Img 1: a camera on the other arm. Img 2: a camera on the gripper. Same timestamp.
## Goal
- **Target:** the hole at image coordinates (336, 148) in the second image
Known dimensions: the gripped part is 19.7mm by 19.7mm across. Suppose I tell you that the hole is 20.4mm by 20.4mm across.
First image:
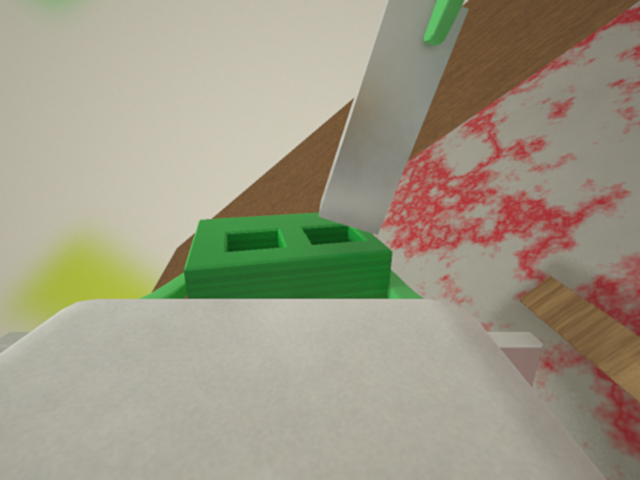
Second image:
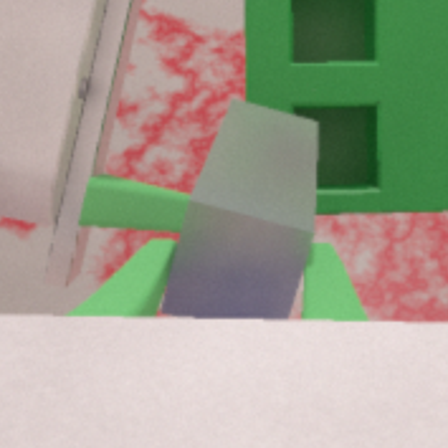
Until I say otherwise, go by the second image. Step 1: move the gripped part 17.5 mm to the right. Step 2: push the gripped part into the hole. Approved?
No. Swing the gripped part's rear end 4.5° to the right and 16.3° toward the top of the picture, pivoting on its leading end. Roll it 16.4° anticlockwise, as seen from its rear end. Then make that move, and slide it straight in.
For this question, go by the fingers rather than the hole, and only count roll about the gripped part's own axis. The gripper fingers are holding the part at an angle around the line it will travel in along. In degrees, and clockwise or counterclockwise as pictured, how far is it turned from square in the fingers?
14.8 degrees, clockwise
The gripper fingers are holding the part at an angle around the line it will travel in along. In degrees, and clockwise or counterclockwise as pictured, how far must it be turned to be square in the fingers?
14.8 degrees, counterclockwise
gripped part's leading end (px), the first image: (347, 216)
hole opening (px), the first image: (332, 233)
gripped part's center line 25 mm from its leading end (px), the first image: (373, 144)
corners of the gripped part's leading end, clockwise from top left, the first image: (320, 201), (371, 217), (377, 235), (318, 216)
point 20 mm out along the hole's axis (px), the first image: (333, 183)
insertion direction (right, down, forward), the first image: [-0.01, 0.93, 0.35]
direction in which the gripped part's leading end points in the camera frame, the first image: [-0.30, 0.89, 0.35]
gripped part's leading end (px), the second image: (264, 150)
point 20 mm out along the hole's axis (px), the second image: (345, 149)
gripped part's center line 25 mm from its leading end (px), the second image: (255, 188)
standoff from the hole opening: 12.0 mm
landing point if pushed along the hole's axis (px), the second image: (263, 149)
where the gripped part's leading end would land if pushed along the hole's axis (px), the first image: (345, 249)
